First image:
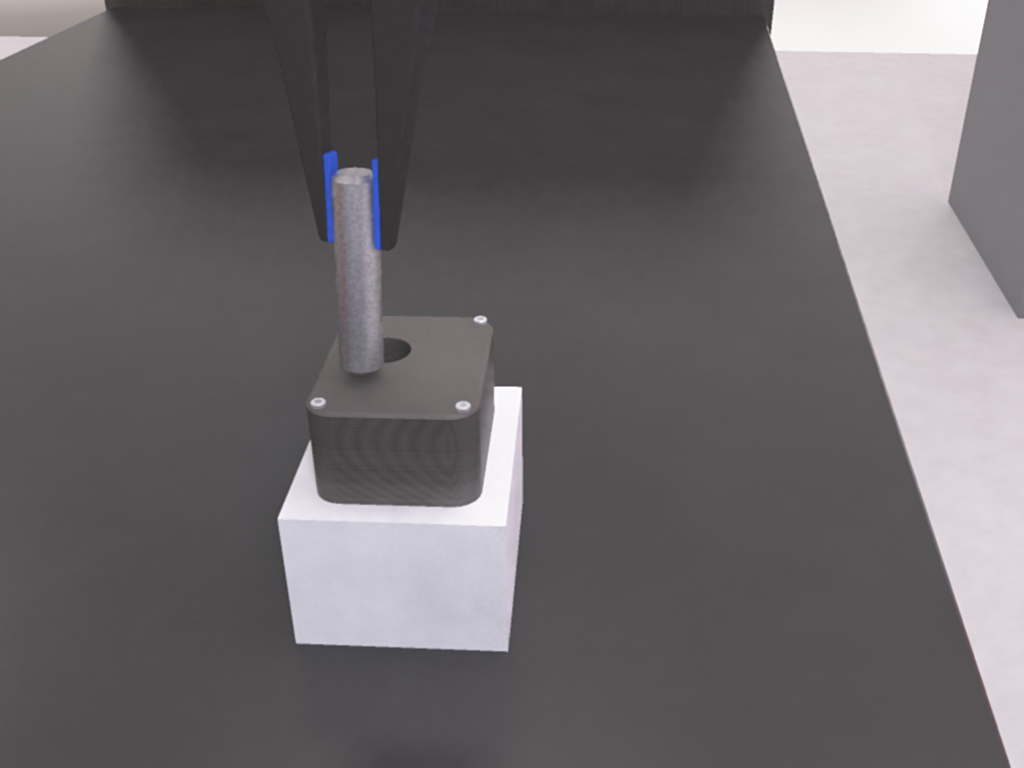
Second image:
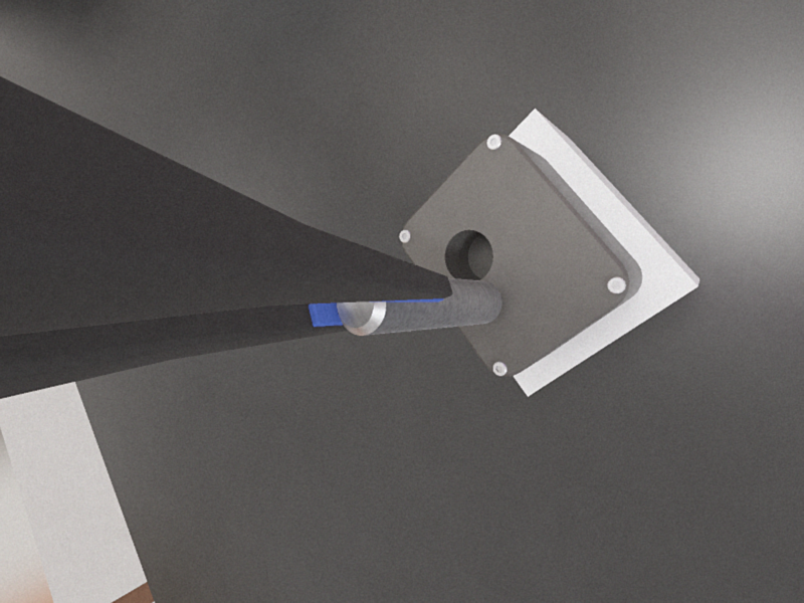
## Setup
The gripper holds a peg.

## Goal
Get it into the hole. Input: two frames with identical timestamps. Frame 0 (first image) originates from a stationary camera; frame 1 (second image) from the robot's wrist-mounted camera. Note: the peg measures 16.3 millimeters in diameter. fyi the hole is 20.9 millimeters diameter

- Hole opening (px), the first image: [384, 350]
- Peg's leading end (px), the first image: [362, 368]
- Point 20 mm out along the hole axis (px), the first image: [380, 303]
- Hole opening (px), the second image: [468, 256]
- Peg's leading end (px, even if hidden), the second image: [484, 302]
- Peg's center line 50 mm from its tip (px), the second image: [410, 302]
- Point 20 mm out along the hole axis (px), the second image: [443, 256]
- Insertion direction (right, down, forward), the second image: [0.56, -0.09, 0.83]
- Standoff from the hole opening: 2 mm
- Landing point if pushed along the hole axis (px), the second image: [486, 301]
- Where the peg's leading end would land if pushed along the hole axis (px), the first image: [362, 373]
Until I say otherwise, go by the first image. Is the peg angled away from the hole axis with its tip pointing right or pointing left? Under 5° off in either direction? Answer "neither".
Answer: neither
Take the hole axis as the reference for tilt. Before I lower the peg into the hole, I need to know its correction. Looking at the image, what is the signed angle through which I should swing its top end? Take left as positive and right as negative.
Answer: 3°
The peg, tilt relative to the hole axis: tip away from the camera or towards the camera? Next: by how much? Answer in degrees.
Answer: Towards, 4°
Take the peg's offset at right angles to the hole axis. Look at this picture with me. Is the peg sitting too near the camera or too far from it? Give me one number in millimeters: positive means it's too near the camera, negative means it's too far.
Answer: +17 mm
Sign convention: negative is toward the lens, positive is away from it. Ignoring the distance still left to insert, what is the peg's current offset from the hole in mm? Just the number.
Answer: -17
